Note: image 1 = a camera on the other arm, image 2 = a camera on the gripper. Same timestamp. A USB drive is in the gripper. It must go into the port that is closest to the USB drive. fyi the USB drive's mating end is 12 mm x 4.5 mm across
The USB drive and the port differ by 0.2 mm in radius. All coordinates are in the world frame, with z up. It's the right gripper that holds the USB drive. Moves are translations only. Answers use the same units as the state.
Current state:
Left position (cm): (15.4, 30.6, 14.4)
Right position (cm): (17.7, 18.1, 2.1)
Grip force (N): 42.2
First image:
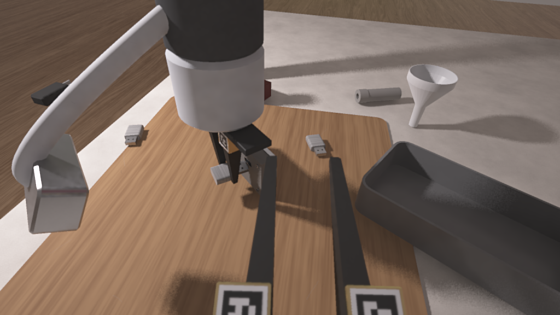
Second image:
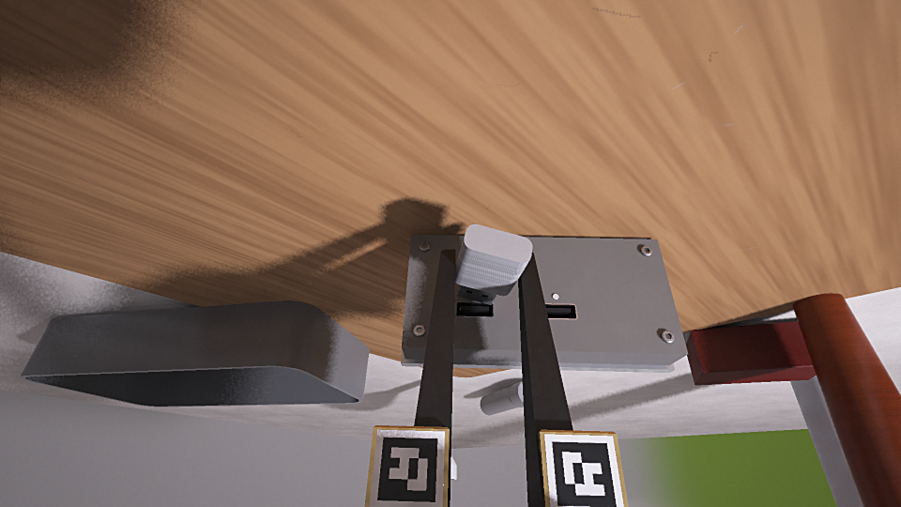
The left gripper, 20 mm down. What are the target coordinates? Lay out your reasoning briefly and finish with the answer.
Now at (15.4, 30.6, 14.4)
Move by (0.0, 0.0, -2.0)
x: 15.4 + 0.0 = 15.4
y: 30.6 + 0.0 = 30.6
z: 14.4 - 2.0 = 12.4
Answer: (15.4, 30.6, 12.4)
